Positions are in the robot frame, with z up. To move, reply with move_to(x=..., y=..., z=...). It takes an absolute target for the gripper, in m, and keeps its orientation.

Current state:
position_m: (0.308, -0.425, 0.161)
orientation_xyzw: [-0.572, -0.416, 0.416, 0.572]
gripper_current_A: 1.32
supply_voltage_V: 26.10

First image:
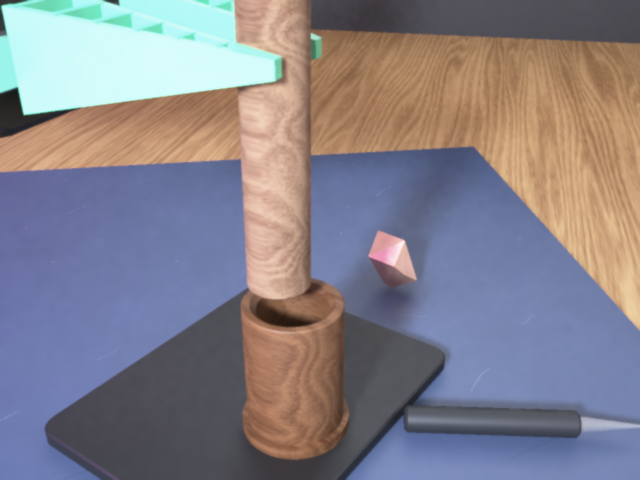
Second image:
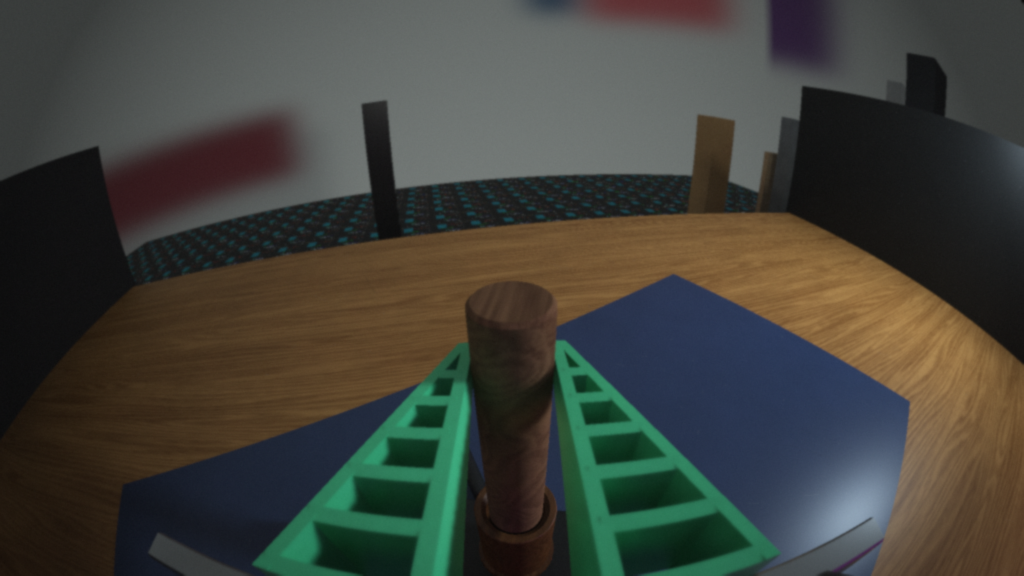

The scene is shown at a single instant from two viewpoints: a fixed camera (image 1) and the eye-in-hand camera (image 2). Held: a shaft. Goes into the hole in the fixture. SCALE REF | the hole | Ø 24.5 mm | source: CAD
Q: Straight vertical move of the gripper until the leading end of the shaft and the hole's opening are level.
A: move_to(x=0.308, y=-0.425, z=0.155)
